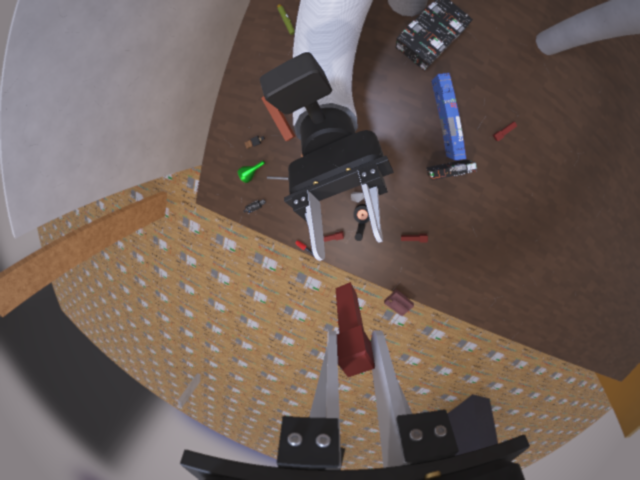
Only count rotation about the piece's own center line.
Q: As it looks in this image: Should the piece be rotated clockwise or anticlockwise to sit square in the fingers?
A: Clockwise
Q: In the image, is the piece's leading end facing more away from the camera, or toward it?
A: Away
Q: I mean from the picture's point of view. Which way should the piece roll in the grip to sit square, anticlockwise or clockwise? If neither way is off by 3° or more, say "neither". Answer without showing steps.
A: Clockwise
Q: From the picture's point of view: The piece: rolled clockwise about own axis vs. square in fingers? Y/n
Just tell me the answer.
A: No
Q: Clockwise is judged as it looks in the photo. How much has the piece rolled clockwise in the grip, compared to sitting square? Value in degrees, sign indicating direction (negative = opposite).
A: -28.3
